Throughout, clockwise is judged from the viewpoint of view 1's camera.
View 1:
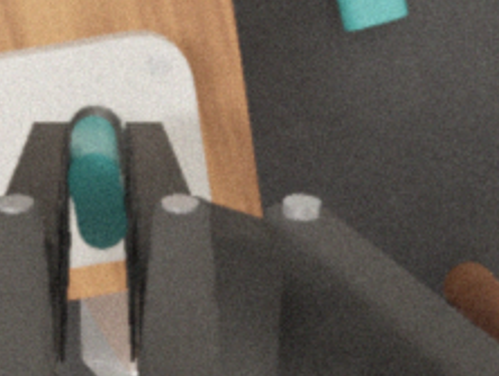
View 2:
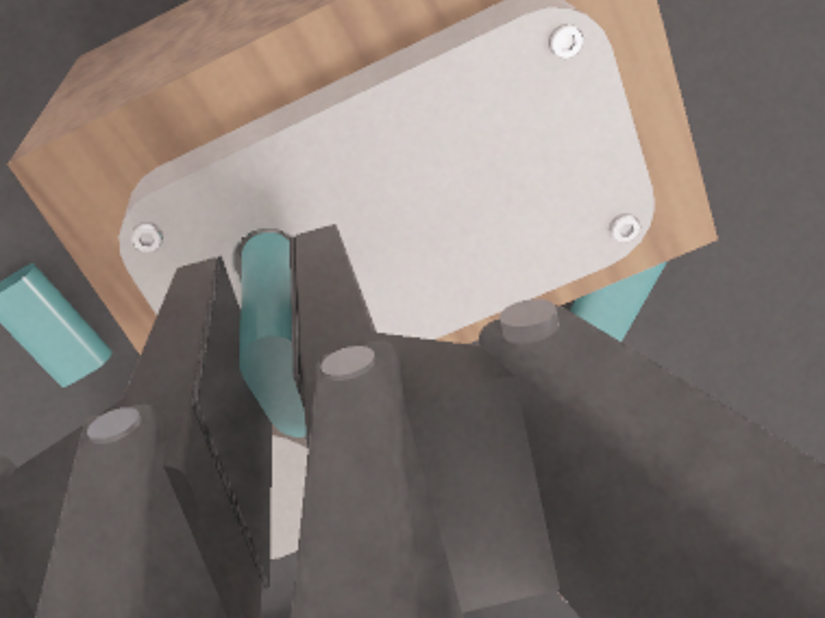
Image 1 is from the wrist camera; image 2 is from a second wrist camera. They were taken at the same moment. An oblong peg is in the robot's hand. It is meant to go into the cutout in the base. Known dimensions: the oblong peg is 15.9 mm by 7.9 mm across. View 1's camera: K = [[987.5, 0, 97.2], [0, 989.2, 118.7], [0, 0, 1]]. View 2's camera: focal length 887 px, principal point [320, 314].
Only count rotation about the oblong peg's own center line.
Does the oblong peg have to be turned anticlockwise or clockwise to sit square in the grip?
Clockwise
